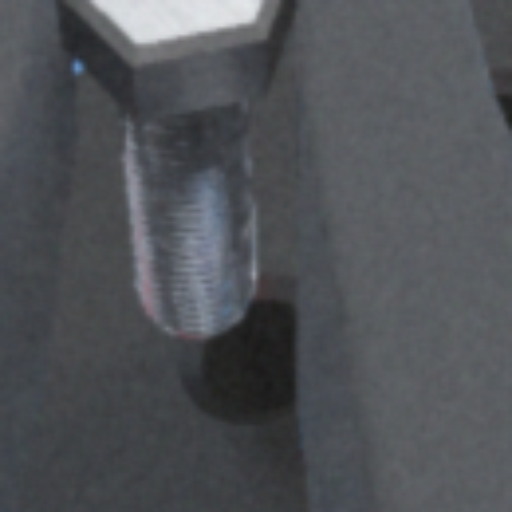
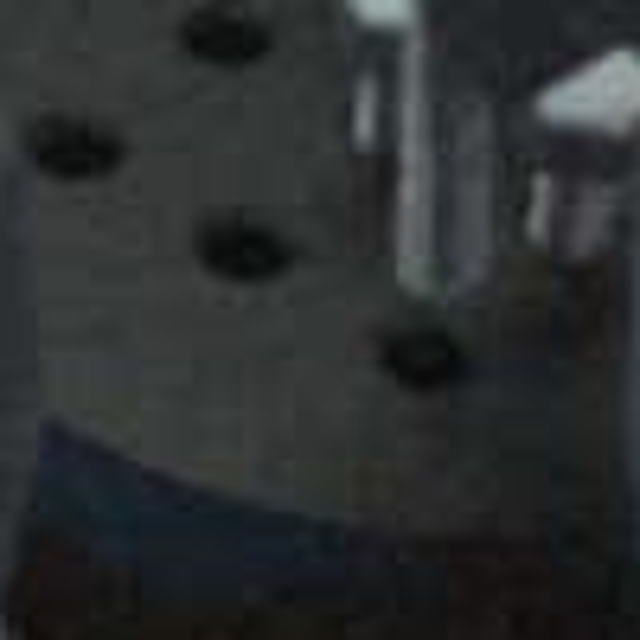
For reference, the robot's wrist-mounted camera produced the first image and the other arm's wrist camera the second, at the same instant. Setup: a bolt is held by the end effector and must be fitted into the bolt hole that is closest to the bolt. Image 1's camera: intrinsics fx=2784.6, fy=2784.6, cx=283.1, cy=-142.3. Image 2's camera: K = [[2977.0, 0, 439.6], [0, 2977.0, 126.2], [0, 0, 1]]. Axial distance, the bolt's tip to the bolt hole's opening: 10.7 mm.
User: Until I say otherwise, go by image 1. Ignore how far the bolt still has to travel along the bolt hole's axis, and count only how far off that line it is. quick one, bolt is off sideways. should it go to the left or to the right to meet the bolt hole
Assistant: to the right
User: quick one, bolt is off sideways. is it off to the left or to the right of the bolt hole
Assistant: to the left
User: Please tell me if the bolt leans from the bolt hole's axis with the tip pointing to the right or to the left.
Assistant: left
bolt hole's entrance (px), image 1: (255, 348)
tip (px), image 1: (196, 286)
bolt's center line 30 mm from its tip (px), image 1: (182, 68)
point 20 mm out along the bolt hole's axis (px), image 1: (174, 224)
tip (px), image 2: (441, 275)
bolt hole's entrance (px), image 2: (428, 349)
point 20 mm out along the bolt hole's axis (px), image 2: (446, 191)
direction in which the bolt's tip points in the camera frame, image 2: [-0.03, 0.90, 0.44]
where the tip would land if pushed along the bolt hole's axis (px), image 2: (431, 358)
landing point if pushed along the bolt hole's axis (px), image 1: (238, 350)
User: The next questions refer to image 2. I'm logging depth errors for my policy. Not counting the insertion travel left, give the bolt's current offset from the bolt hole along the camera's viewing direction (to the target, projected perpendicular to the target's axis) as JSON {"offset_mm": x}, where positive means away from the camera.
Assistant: {"offset_mm": -1.2}
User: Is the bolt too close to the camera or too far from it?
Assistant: Too close
